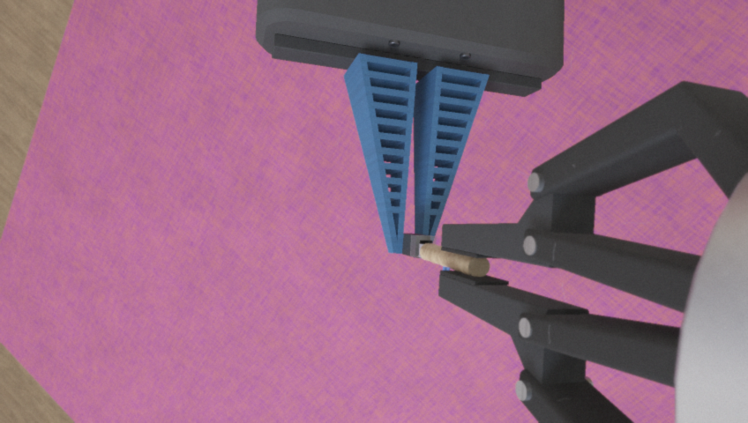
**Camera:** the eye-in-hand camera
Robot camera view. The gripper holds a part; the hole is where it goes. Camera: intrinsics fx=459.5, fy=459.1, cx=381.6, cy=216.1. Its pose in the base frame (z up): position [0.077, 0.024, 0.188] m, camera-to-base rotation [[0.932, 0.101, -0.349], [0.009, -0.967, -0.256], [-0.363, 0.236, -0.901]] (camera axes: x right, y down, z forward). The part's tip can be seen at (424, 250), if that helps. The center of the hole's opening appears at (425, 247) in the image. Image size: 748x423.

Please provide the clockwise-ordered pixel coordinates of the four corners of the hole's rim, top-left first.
(419, 239), (432, 240), (432, 254), (418, 254)

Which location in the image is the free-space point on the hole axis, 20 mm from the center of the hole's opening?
(446, 251)

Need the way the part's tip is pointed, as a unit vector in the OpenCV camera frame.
[-0.31, -0.05, 0.95]

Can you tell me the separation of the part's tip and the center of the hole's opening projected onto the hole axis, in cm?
0.2

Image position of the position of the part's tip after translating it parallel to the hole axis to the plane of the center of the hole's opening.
(422, 250)

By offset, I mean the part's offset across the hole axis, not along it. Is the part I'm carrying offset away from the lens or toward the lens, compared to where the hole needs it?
It's offset toward the lens.

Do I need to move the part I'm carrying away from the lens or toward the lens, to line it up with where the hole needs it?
I need to move it away from the lens.

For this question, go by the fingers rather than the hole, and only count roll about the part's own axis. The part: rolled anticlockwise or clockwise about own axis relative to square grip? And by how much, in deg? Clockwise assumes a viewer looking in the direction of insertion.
0°

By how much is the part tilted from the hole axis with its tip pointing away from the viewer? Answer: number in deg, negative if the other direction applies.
0

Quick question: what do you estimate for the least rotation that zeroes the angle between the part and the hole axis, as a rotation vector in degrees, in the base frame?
[-1, 0, 1]

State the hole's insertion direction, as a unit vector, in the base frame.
[-0.62, -0.22, -0.75]

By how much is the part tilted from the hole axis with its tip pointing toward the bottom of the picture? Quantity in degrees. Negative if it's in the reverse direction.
-1

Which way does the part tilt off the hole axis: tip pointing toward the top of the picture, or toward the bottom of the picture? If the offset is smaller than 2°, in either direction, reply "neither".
neither
